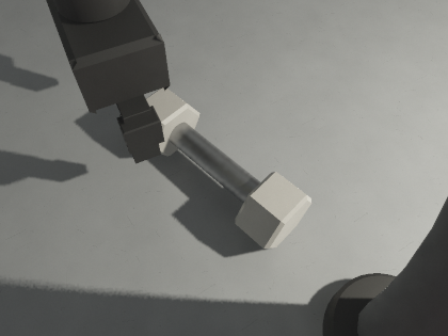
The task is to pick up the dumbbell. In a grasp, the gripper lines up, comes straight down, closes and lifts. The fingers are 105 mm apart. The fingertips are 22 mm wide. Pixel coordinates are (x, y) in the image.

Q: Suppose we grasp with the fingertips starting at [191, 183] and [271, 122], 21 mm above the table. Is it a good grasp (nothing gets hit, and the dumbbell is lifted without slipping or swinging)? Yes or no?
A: Yes
